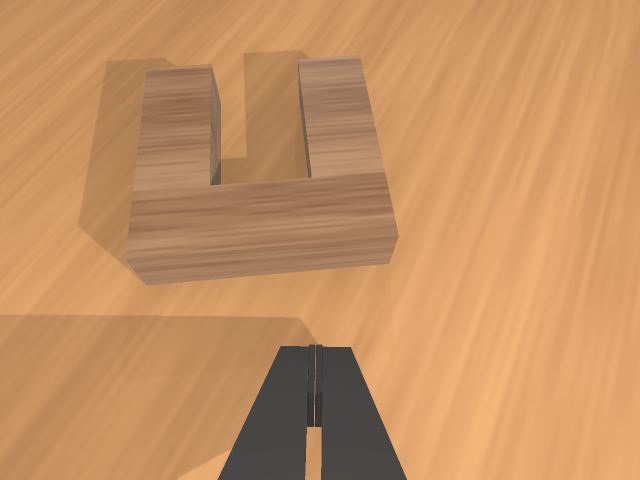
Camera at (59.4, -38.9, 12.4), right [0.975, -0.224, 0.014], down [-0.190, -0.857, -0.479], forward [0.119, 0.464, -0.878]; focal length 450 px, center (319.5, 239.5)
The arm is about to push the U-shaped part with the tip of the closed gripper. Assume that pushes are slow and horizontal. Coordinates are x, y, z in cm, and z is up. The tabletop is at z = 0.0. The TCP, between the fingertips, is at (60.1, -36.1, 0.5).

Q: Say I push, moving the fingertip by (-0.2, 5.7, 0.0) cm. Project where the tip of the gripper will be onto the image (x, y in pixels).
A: (269, 187)

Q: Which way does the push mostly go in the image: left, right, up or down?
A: up

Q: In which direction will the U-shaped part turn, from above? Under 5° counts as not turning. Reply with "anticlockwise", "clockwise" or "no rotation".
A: no rotation
